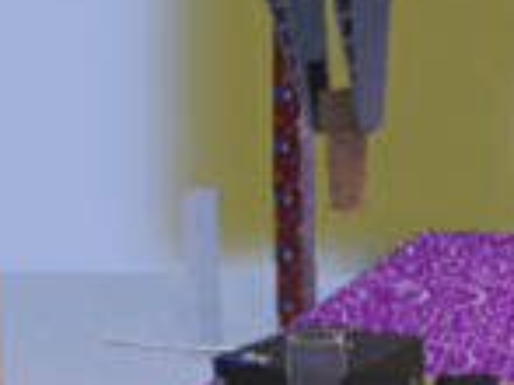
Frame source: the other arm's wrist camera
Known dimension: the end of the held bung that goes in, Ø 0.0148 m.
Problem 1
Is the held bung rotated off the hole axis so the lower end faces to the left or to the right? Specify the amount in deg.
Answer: 0 deg
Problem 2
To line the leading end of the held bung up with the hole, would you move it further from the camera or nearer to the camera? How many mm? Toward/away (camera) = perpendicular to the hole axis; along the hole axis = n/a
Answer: Unclear from this view: somewhere between 19 mm nearer and 4 mm further. I'd look again from closer, or from another side.
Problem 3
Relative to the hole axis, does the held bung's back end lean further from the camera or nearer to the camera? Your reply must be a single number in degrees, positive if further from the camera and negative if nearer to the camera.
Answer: 0
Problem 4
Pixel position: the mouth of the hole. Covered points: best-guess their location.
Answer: [314, 336]
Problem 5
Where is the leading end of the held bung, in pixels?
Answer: [347, 209]
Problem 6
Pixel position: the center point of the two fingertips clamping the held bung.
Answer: [345, 130]
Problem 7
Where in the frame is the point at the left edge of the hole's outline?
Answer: [293, 337]
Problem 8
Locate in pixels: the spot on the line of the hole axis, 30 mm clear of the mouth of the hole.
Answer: [312, 255]
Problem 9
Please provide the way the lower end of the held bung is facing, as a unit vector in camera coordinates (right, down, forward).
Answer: [0.00, 0.98, 0.21]
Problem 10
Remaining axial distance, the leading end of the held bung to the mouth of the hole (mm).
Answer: 46 mm
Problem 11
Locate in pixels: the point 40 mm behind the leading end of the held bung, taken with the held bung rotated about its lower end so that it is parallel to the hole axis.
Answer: [346, 99]
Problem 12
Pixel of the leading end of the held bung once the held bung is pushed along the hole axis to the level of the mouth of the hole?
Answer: [349, 333]
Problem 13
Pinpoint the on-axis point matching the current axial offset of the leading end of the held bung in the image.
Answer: [311, 211]
